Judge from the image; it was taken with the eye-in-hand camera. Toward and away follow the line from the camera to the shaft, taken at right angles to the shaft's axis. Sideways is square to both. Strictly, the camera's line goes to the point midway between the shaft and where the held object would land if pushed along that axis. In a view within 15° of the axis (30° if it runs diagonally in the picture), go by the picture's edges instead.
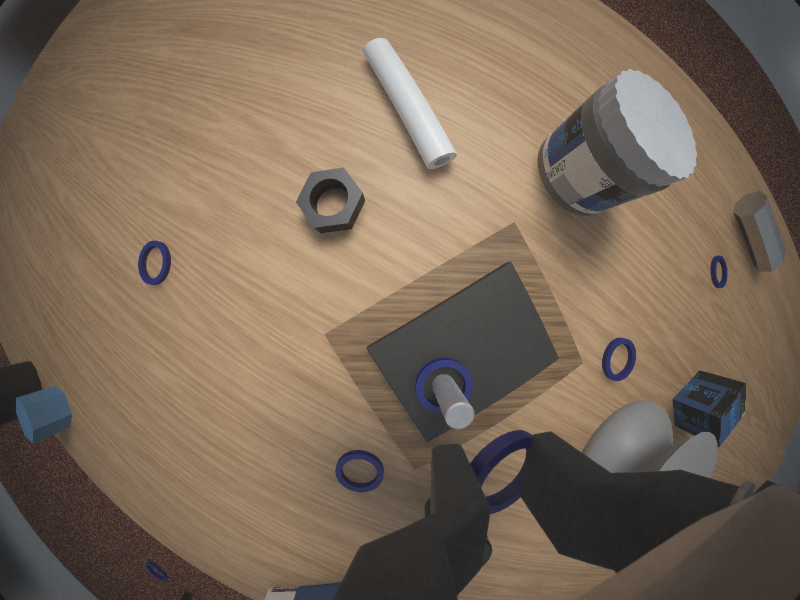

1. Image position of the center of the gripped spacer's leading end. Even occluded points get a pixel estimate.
(499, 469)
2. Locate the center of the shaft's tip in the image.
(460, 416)
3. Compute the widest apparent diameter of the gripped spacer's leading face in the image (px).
94 px
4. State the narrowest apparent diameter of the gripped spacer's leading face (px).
49 px
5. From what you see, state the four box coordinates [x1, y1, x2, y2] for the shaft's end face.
[447, 404, 473, 428]
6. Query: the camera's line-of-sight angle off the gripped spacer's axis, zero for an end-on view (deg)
57°
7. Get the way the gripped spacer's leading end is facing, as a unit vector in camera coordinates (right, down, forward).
[-0.37, -0.15, 0.92]
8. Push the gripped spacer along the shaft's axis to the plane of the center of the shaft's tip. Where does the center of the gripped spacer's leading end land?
(475, 428)
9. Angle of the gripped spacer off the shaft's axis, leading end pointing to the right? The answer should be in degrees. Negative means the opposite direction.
-14
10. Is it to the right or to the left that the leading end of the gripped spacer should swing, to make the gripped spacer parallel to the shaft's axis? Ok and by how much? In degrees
Right, 14°
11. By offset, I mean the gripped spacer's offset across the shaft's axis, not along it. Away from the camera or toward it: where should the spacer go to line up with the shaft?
Toward it
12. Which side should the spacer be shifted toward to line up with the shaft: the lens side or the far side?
the lens side
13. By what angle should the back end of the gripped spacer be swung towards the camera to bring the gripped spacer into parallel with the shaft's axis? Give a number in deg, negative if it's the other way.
16
